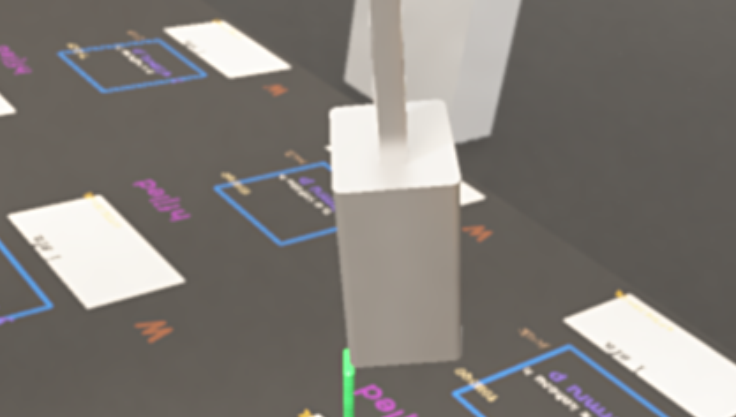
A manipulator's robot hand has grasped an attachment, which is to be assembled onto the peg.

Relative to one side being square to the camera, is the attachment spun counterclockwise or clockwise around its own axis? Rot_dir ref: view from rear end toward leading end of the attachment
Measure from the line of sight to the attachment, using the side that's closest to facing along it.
Counterclockwise
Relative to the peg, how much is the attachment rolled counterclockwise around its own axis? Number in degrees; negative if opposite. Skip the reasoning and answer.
1
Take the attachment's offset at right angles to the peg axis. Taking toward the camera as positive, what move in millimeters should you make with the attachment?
3.0 mm
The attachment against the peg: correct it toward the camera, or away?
toward the camera
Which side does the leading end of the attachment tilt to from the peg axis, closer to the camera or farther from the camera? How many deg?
Farther, 8°
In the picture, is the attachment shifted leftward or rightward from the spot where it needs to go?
It's shifted rightward.
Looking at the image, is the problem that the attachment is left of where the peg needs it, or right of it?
It's right of it.
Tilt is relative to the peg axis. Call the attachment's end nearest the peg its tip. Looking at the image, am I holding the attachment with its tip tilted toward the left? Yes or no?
No
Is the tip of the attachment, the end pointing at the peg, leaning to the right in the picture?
Yes
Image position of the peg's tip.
[348, 360]
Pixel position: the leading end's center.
[400, 317]
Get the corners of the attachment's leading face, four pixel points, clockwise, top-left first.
[345, 277], [446, 269], [462, 361], [350, 370]
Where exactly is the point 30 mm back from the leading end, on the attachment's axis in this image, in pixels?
[388, 71]
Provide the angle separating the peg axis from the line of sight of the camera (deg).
55°
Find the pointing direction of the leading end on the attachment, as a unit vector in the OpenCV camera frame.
[0.07, 0.77, 0.64]
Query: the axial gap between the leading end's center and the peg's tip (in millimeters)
3.8 mm
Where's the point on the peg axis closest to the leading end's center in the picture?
[349, 331]
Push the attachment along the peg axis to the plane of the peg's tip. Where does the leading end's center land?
[399, 346]
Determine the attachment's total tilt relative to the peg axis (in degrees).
9°
